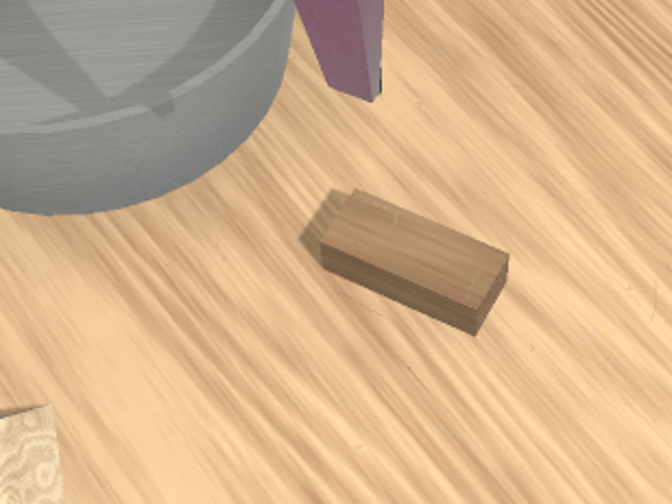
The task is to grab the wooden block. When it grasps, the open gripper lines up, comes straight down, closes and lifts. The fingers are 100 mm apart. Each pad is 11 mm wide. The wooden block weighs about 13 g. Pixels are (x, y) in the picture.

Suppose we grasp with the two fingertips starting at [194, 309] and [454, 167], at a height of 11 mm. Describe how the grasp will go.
It slips out as the fingers close.
